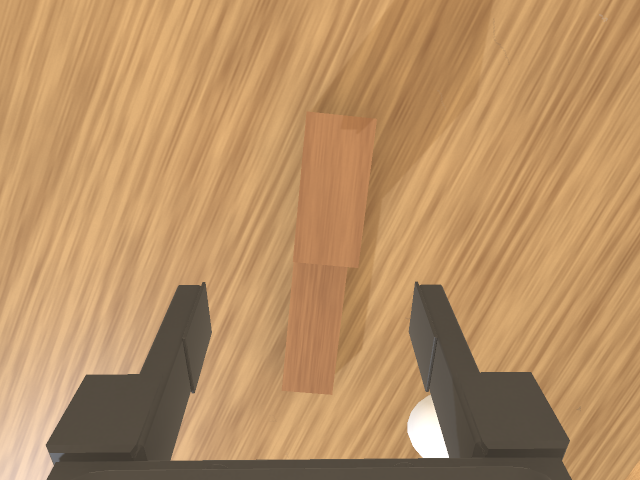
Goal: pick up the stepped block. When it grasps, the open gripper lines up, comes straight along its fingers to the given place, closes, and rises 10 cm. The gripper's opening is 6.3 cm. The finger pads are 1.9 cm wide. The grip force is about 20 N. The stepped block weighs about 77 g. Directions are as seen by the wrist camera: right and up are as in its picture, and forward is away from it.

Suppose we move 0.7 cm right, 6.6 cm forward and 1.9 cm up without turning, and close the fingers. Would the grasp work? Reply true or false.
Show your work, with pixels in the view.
Open fingertips: (258, 243) and (397, 243)
Their height above the table: 3.5 cm
Way in: clear.
The fingers overlap it by 2.2 cm from their tips.
Width at the pads: 2.7 cm
Once gripped, the pads press on it head-on.
Weight: about 77 g
Center of mass: (325, 226)
The pads can hold that.
Answer: true
